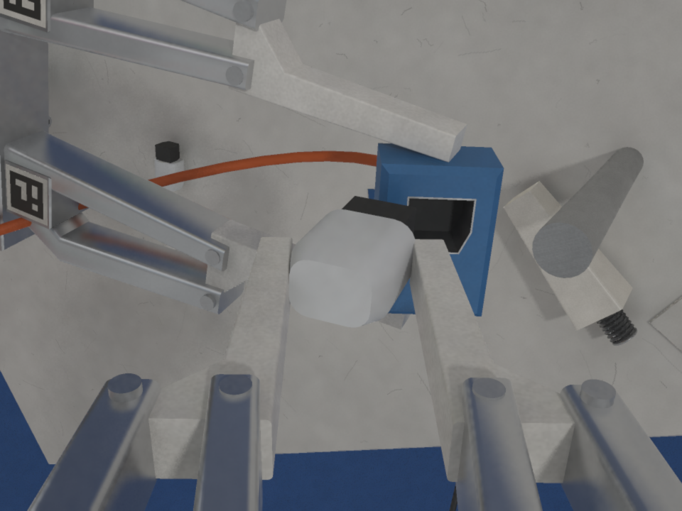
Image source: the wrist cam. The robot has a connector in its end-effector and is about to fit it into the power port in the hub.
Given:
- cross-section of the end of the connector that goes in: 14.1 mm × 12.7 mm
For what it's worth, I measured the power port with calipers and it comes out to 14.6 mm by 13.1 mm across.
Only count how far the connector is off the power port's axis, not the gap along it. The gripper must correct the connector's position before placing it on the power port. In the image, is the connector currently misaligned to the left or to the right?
To the left

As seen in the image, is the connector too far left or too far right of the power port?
Too far left

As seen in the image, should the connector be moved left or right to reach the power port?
Right

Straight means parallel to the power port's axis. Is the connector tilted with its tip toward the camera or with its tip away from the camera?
It's tilted 7.3° with its tip away from the camera.

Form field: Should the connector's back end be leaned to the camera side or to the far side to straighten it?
The back end should be leaned 7.3° to the far side.

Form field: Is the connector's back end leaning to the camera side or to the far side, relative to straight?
The back end leans 7.3° to the camera side.

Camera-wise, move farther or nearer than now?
Farther

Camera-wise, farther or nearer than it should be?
Nearer

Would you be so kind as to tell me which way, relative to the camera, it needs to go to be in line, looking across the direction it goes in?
Away from the camera

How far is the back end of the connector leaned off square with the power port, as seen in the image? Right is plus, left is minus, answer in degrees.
-19.3°

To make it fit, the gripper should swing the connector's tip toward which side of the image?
Left

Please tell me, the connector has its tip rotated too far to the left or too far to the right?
Too far to the right.
